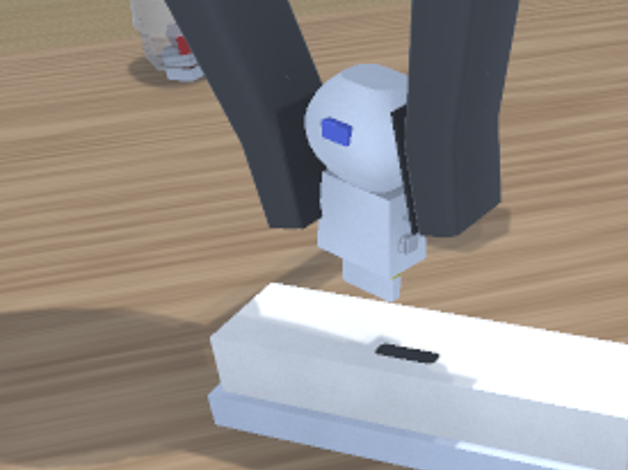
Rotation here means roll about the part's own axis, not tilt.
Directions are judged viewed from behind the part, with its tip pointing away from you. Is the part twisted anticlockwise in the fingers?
no
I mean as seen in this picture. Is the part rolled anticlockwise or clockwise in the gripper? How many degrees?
clockwise, 8 deg
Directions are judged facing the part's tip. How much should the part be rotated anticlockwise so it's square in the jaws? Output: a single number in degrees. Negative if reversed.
-8
